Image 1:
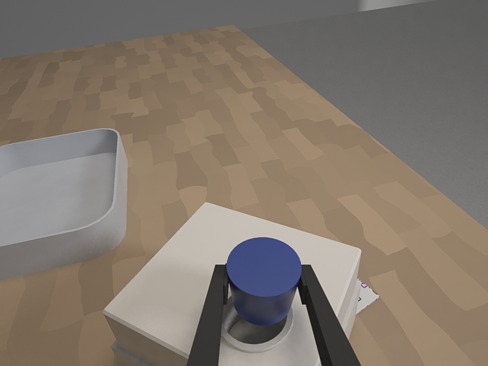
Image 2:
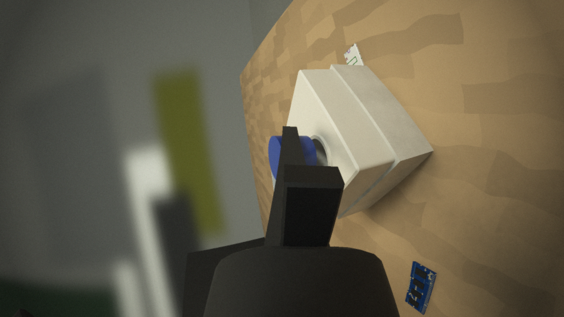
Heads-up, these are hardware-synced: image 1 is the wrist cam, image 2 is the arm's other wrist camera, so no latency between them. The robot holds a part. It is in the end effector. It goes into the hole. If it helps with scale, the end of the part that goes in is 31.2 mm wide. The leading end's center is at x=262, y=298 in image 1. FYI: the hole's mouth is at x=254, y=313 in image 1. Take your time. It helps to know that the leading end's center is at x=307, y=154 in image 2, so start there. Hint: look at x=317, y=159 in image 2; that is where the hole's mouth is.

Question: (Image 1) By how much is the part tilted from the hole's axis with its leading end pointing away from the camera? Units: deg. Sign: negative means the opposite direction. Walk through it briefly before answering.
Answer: If it were straight, the part would be seen about 36° from end-on
It's seen about 34° from end-on
Its back end leans 36 - 34 = 2° nearer to the camera, so its leading end points further from the camera
Answer: 2

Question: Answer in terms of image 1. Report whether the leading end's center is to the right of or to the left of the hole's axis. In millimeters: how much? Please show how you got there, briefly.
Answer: Leading end at x=262, y=298, hole at x=254, y=313
Gap along the axis ≈ 7.2 mm
Pushed straight in, it lands at x=262, y=307
Its miss has a component of 8.9 px to the right
Scale that way ≈ 2.03 px/mm
Offset = 8.9 / 2.03 = 4.4 mm
Answer: 4.4 mm right

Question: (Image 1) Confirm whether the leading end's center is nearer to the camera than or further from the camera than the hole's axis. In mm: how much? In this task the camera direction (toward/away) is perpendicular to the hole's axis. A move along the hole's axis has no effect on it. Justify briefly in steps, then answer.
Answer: Image 1: leading end at x=262, y=298, hole at x=254, y=313
Image 2: leading end at x=307, y=154, hole at x=317, y=159
Let g be the gap along the axis, d the offset away from image 1's camera, and s the offset to the right in image 1
s ≈ 4.4 mm
In image 1 it looks 6.3 mm out along the axis: 0.56 g + 0.83 d - 0.02 s = 6.3
In image 2 it looks 6.6 mm out along the axis: 0.91 g + 0.37 d - 0.22 s = 6.6
Solving: g = 7.1 mm, d = 2.9 mm
Answer: 2.9 mm further

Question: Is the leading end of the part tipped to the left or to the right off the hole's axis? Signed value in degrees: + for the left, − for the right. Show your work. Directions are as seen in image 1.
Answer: Leading end at x=262, y=298
20 mm back along its center line: x=263, y=272
If it were straight, that would be at x=260, y=271
The difference has a component of 3.1 px to the right
At about 2.22 px/mm, that's 3.1 / 2.22 = 1.4 mm
Its back end leans asin(1.4 / 20) = 4° that way, so its leading end points to the left
Answer: 4
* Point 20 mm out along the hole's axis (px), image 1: x=251, y=287
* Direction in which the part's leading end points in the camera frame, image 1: [0.00, 0.79, 0.62]
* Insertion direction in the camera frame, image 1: [0.07, 0.81, 0.59]
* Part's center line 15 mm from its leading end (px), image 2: x=288, y=157
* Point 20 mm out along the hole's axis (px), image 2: x=293, y=164
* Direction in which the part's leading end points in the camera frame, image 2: [0.93, -0.14, 0.34]
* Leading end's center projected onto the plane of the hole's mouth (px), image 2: x=315, y=152

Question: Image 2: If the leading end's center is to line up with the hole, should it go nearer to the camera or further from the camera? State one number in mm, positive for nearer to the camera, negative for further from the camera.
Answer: 0.3
